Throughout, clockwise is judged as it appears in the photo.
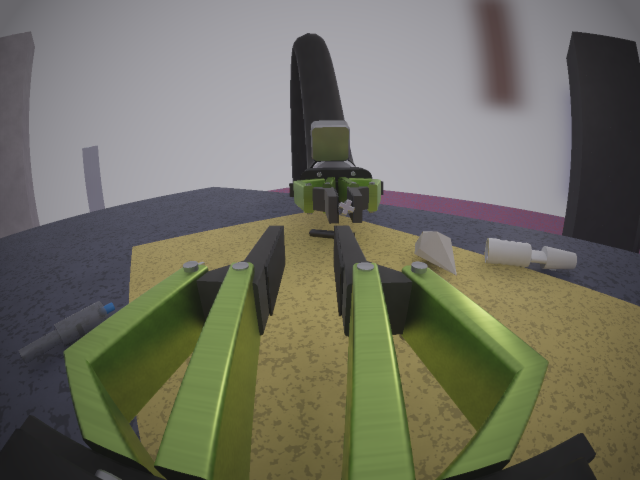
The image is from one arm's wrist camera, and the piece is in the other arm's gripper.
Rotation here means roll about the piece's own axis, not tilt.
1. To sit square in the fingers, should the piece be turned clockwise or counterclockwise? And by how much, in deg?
counterclockwise, 24°
